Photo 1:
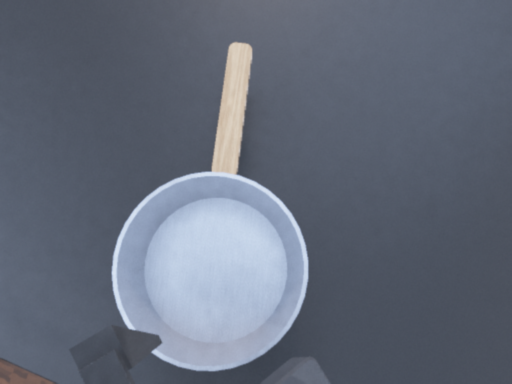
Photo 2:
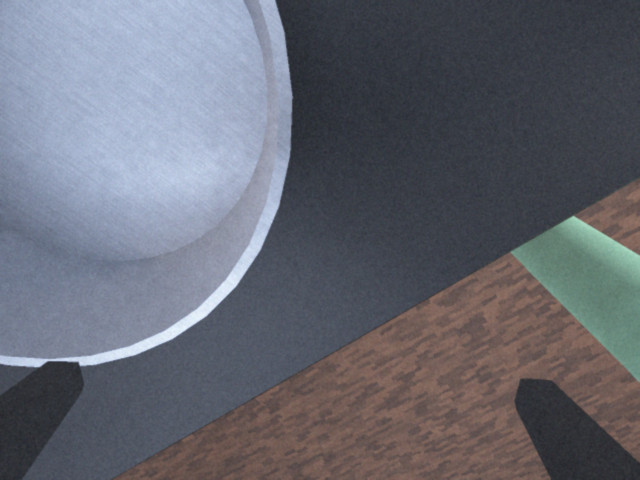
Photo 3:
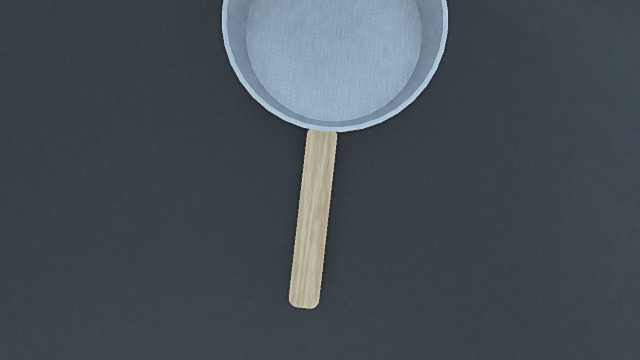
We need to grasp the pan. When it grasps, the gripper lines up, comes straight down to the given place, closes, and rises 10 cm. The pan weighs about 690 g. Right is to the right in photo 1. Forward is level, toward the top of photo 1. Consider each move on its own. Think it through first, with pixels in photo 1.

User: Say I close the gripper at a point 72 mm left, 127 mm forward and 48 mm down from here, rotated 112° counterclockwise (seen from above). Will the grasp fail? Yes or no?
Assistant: Open fingertips: [83, 292] and [162, 197]
Their height above the table: 36 mm
Way in: a finger hits the pan at [161, 189].
Answer: Yes

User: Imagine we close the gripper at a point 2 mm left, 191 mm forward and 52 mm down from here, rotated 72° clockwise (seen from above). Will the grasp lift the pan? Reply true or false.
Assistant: Open fingertips: [163, 217] and [241, 134]
Their height above the table: 33 mm
Way in: a finger hits the pan at [241, 121].
Answer: false
